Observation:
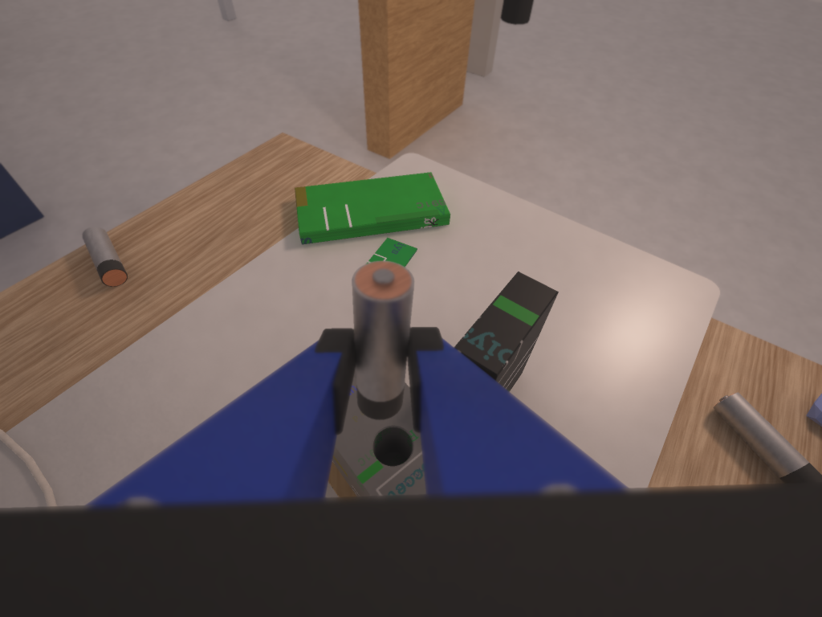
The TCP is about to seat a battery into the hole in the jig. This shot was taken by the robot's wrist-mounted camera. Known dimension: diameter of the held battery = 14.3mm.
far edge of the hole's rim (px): (391, 426)
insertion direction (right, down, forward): [-0.02, 0.63, 0.78]
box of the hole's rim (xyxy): [372, 426, 412, 465]
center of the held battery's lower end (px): (380, 400)
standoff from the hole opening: 37.7 mm
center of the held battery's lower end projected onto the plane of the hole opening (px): (383, 445)
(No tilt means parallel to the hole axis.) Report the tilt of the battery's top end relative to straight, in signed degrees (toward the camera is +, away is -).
-6°
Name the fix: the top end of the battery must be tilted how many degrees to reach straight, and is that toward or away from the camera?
6 degrees toward the camera
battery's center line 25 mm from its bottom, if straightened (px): (376, 357)
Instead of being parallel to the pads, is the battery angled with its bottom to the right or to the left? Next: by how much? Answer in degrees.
3° left
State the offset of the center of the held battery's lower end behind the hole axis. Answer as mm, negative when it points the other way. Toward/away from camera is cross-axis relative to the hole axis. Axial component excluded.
+0.4
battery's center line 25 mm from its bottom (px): (381, 349)
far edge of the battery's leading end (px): (379, 381)
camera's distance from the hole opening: 16.9 cm
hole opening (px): (392, 445)
